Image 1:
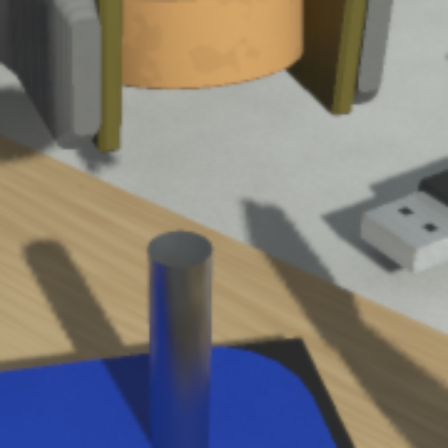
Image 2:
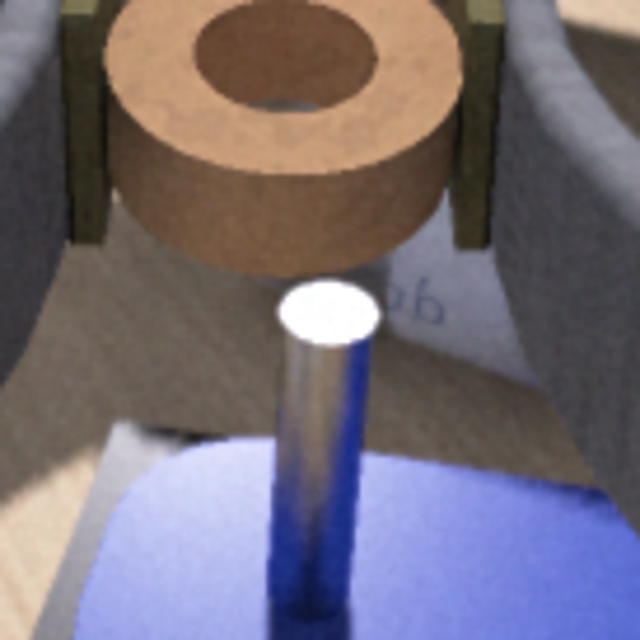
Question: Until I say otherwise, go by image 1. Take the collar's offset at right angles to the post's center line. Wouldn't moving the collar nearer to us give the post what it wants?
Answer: Yes
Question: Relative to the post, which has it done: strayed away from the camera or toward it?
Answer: away
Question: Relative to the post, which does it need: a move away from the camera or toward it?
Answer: toward
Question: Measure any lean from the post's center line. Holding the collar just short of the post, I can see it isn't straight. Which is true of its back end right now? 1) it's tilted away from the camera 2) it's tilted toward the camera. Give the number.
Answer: 1
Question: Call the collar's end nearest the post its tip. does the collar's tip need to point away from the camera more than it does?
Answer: yes
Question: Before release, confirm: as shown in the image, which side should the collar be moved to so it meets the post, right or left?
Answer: Left
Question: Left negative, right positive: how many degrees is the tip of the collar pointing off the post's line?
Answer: 3°
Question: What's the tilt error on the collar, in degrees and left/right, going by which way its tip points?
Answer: 3° right
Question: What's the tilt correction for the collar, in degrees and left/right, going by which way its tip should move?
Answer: 3° left
